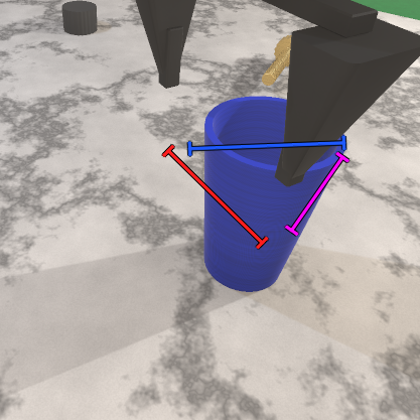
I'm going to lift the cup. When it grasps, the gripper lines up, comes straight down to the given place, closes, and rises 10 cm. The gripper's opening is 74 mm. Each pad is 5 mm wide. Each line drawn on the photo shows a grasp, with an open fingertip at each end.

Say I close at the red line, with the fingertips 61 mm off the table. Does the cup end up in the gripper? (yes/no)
no
